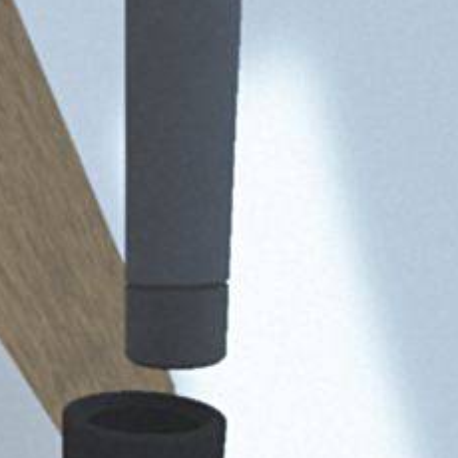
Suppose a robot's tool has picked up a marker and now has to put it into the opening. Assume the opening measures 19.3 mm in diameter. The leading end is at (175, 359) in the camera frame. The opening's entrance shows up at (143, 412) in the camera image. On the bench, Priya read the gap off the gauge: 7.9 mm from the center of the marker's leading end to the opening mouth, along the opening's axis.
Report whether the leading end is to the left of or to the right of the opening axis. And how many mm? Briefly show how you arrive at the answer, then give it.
Leading end at (175, 359), opening at (143, 412)
Gap along the axis ≈ 7.9 mm
Pushed straight in, it lands at (172, 401)
Its miss has a component of 28.6 px right
Scale that way ≈ 5.62 px/mm
Offset = 28.6 / 5.62 = 5.1 mm
So: right, 5.1 mm
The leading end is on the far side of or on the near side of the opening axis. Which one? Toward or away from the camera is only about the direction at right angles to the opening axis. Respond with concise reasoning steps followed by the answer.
Leading end at (175, 359), opening at (143, 412)
Gap along the axis ≈ 7.9 mm
Pushed straight in, it lands at (172, 401)
Its miss has a component of 12.3 px to the far side
Scale that way ≈ 1.6 px/mm
Offset = 12.3 / 1.6 = 7.7 mm
So: far side
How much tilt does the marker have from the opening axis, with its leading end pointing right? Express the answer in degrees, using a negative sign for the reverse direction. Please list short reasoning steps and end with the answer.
Leading end at (175, 359)
50 mm back along its center line: (180, 60)
If it were straight, that would be at (192, 59)
The difference has a component of 11.7 px left
At about 6.33 px/mm, that's 11.7 / 6.33 = 1.8 mm
Its back end leans asin(1.8 / 50) = 2° that way, so its leading end points right
So: 2
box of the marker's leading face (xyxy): [130, 350, 221, 370]
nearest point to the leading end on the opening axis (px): (145, 368)
